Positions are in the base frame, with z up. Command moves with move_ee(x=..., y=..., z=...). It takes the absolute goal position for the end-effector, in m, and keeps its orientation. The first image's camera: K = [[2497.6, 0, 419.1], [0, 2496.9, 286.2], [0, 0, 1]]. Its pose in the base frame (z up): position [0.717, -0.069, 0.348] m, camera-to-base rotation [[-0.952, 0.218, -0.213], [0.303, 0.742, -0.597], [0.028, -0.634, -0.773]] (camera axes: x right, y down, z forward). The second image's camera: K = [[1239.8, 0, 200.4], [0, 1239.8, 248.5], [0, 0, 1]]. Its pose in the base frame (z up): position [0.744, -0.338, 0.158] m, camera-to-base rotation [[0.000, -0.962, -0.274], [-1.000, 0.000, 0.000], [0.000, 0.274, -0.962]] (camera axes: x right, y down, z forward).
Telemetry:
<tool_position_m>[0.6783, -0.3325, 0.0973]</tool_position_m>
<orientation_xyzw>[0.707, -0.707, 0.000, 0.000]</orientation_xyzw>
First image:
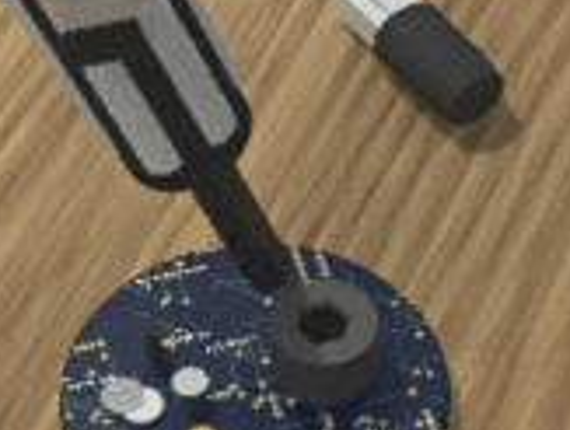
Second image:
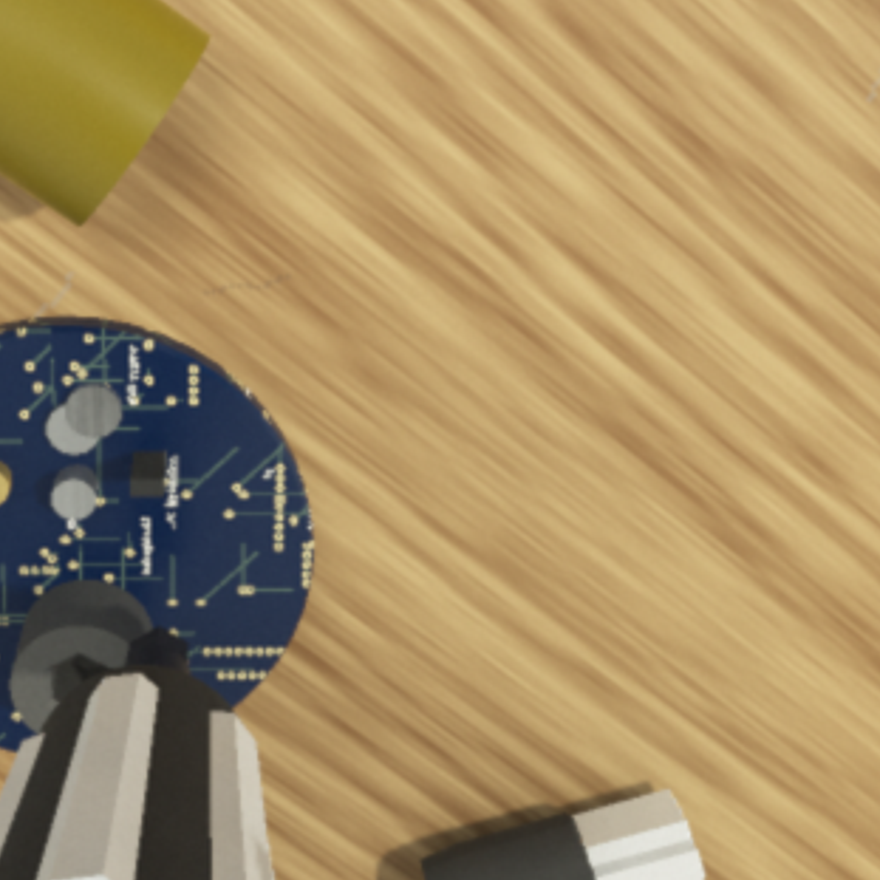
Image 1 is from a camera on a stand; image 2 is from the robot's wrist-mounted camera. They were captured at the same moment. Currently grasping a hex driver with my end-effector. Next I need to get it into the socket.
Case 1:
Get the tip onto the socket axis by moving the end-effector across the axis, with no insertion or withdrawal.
move_ee(x=0.6721, y=-0.3220, z=0.0973)
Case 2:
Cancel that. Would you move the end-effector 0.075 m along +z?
move_ee(x=0.6783, y=-0.3325, z=0.1723)
